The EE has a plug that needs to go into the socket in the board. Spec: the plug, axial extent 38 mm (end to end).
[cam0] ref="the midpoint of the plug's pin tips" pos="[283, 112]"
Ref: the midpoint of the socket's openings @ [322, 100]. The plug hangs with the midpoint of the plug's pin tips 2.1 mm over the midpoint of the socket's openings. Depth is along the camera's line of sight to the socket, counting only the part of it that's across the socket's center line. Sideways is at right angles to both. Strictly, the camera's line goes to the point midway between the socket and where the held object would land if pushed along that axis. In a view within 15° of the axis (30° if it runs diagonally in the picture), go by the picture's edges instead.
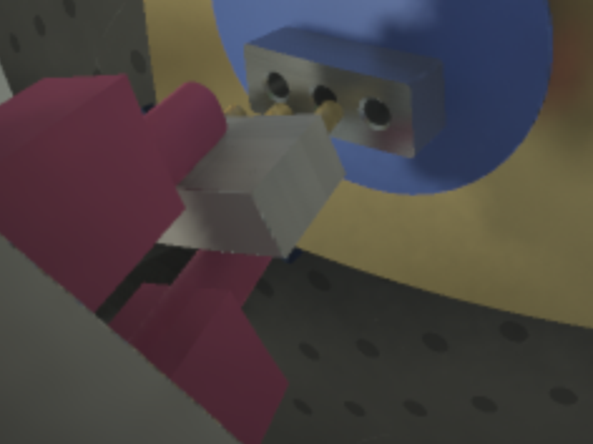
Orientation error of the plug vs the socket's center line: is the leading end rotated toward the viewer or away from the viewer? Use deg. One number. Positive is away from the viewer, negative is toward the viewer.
4
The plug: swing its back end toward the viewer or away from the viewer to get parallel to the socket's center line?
Away
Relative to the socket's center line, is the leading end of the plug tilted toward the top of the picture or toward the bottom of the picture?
Up
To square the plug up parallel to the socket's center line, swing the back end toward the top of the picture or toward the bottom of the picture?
Up
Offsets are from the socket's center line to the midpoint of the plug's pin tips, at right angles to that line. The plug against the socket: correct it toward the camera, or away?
toward the camera
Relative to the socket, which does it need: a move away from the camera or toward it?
toward
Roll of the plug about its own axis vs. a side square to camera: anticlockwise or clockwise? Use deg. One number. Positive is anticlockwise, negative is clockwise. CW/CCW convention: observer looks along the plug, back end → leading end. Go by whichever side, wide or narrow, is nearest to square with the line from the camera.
-33
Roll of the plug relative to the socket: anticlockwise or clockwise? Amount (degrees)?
Anticlockwise, 14°
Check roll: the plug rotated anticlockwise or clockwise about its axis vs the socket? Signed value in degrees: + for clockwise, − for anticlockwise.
-14
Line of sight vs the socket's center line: 44°
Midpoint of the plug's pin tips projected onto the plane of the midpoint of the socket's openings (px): [289, 109]
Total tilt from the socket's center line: 11°
